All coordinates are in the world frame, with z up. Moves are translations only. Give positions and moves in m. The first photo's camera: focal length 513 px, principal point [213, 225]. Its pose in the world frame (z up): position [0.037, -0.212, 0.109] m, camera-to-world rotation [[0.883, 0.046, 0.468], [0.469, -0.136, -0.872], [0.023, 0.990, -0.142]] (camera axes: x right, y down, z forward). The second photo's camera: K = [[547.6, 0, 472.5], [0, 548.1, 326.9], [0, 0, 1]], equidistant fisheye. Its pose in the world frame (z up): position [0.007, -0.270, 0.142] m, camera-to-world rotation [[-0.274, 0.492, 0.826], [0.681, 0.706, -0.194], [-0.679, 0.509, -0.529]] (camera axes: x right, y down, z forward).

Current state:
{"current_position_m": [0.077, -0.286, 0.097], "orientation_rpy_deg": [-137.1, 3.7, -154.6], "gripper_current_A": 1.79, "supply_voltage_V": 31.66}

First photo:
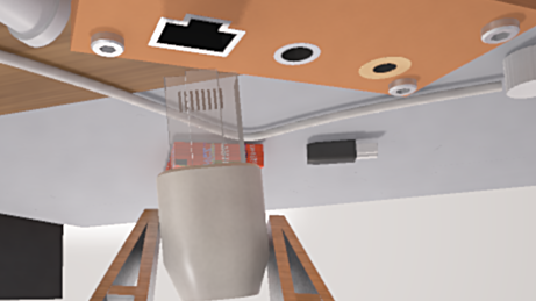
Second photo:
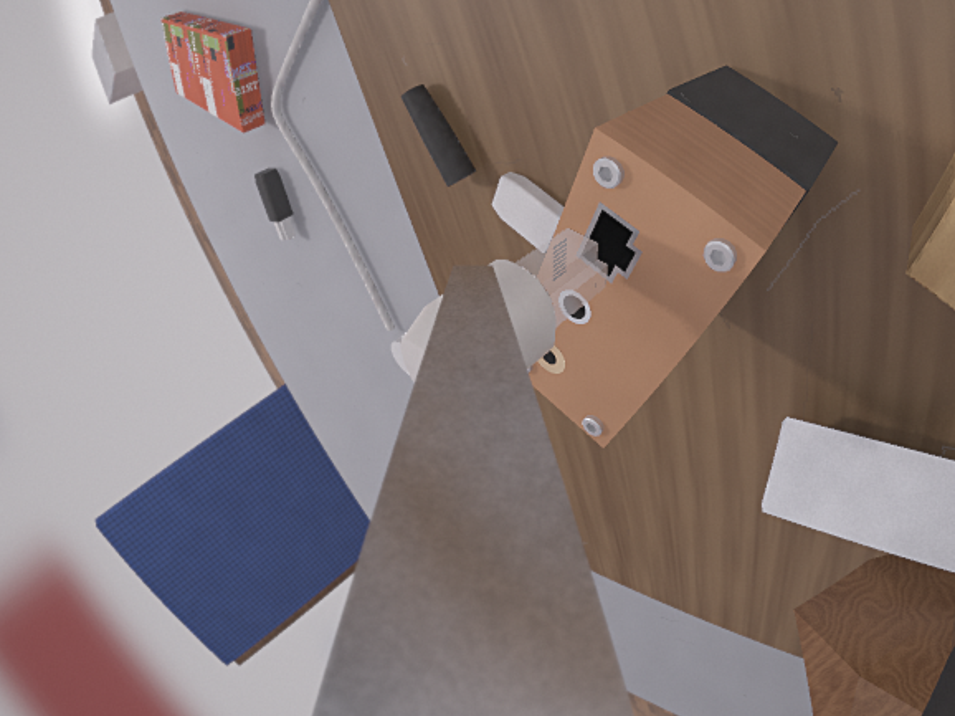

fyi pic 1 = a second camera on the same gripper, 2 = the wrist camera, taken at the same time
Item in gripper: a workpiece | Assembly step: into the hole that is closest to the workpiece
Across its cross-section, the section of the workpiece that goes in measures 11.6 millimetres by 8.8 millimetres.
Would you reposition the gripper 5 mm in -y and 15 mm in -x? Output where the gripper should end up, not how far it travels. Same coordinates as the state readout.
[0.062, -0.291, 0.097]
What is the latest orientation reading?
[-137.1, 3.7, -154.6]
